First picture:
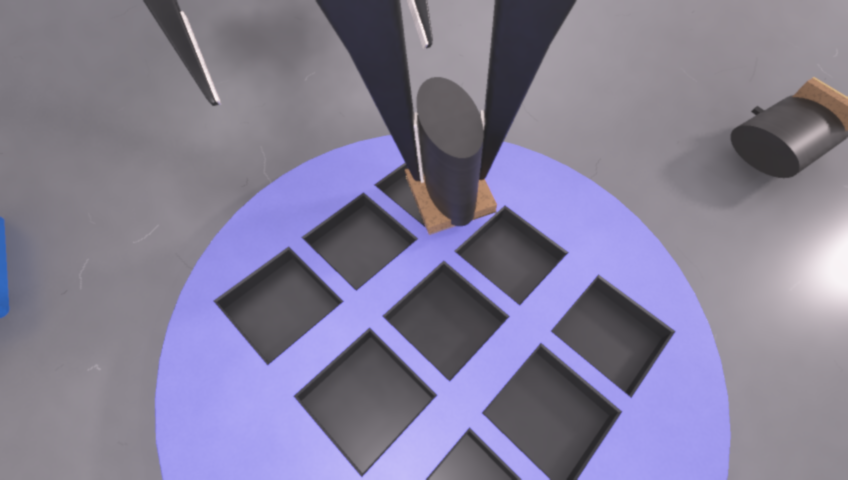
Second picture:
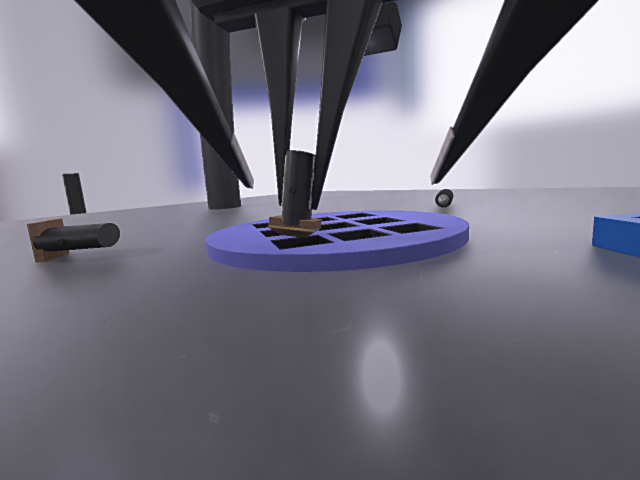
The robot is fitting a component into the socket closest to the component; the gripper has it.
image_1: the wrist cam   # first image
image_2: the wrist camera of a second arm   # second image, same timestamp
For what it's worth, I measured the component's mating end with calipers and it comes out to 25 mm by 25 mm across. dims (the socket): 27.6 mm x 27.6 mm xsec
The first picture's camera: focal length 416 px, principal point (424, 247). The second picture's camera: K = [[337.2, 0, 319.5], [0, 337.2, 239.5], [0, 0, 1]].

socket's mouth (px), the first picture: (427, 185)
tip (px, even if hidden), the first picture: (450, 201)
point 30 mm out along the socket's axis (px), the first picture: (432, 125)
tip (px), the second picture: (295, 235)
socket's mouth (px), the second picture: (300, 241)
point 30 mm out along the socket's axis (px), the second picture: (296, 185)
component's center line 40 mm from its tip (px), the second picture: (301, 164)
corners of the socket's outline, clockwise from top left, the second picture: (270, 240), (317, 234), (333, 242), (280, 249)
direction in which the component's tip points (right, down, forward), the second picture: [-0.09, 0.99, 0.13]
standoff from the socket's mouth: 2 mm
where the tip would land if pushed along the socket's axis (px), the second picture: (295, 238)
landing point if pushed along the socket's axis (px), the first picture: (449, 203)

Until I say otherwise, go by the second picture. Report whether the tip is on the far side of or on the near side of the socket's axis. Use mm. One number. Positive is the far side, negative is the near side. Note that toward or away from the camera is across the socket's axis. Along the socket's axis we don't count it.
11

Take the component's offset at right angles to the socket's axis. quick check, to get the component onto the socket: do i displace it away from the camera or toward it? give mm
toward the camera, 11 mm

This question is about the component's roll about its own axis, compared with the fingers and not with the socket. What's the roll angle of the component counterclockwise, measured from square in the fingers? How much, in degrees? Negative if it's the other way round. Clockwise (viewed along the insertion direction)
20

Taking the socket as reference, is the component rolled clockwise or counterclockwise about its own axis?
clockwise

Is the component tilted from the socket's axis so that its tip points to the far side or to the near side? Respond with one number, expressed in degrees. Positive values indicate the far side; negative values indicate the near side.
-3

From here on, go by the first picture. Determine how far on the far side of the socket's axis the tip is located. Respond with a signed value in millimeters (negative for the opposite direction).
-7

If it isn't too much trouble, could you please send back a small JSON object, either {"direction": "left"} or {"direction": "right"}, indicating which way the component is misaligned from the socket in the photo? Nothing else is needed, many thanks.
{"direction": "right"}
